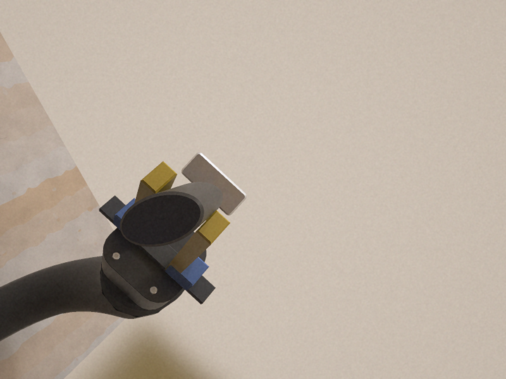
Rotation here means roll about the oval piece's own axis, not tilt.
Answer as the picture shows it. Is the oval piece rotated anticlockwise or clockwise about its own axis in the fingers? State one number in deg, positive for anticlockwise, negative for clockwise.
-31
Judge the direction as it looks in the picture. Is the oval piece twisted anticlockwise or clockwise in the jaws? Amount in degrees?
31° clockwise
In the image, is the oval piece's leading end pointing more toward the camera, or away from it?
Toward
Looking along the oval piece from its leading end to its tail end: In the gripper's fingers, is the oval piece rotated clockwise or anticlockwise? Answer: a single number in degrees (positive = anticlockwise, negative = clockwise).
-31
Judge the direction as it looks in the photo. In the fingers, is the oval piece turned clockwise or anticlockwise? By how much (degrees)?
31° clockwise
